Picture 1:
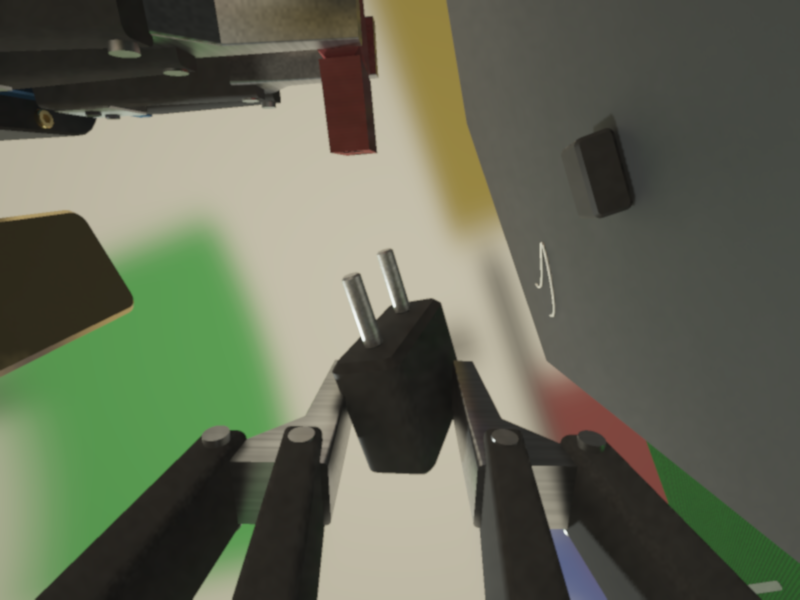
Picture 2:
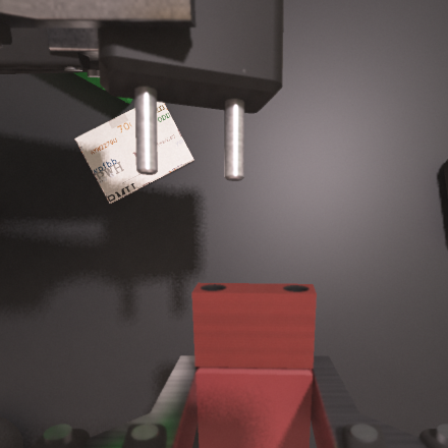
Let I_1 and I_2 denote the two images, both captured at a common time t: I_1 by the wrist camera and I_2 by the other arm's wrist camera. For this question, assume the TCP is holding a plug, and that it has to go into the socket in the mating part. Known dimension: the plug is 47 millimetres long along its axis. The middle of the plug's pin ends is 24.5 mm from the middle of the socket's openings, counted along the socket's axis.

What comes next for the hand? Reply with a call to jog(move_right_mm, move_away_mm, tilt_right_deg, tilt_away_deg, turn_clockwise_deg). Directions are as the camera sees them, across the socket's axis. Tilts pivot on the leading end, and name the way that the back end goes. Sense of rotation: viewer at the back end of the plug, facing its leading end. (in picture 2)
jog(13.4, -3.0, -1, -12, 21)
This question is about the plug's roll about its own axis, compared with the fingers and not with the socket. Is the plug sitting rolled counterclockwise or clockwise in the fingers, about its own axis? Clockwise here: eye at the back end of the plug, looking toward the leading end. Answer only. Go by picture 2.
Counterclockwise
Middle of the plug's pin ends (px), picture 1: (368, 261)
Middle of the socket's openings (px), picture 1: (356, 153)
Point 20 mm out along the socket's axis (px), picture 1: (365, 233)
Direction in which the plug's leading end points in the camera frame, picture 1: [-0.29, -0.91, -0.29]
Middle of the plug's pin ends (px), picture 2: (192, 176)
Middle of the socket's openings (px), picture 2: (254, 288)
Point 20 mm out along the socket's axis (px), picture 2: (254, 198)
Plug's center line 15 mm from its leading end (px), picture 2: (191, 104)
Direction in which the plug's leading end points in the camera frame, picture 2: [-0.01, 1.00, 0.10]
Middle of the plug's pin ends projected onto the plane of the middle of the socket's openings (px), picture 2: (196, 285)
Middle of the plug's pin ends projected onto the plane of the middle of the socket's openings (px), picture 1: (357, 150)
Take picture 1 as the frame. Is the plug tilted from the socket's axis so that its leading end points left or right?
Left
